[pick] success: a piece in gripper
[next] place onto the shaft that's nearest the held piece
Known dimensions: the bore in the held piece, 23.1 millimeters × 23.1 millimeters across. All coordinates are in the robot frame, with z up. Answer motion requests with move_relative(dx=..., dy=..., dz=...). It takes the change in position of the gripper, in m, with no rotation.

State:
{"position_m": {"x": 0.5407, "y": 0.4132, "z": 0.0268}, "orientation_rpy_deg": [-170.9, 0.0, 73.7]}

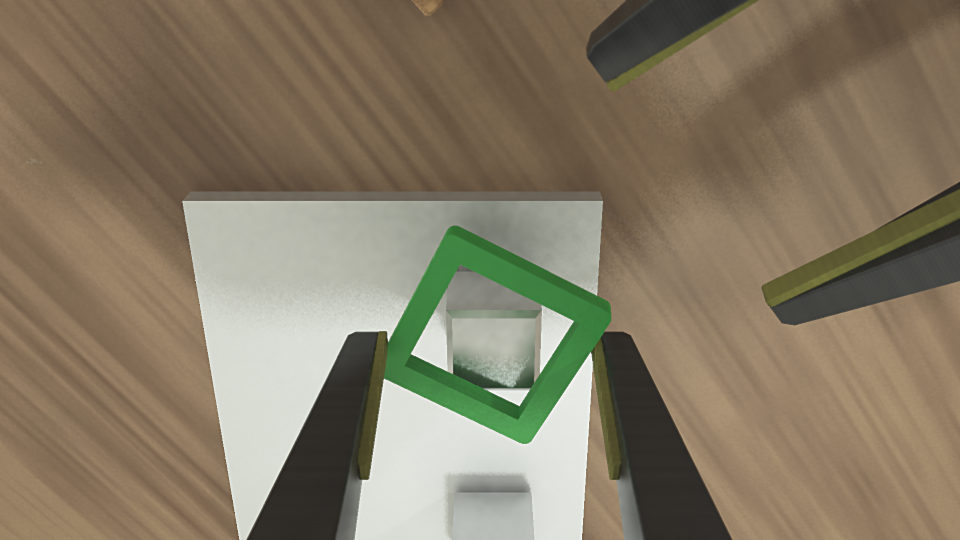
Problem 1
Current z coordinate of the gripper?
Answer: 0.0268 m
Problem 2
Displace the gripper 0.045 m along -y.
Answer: move_relative(dx=0.0000, dy=-0.0450, dz=0.0000)
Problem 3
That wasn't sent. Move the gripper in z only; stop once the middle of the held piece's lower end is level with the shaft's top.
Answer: move_relative(dx=0.0000, dy=0.0000, dz=-0.0020)
